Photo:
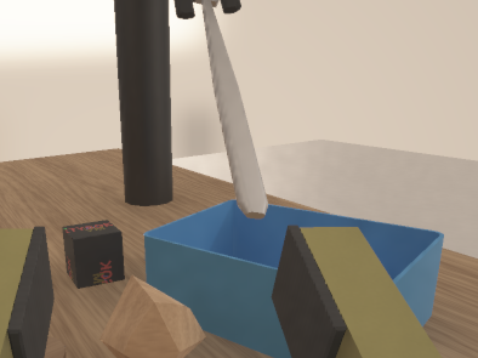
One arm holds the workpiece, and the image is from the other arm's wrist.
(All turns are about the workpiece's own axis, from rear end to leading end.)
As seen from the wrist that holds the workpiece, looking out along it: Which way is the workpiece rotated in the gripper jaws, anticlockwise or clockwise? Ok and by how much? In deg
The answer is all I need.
21° anticlockwise
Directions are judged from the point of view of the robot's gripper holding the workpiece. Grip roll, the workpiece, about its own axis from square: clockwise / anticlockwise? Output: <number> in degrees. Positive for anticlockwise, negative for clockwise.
21
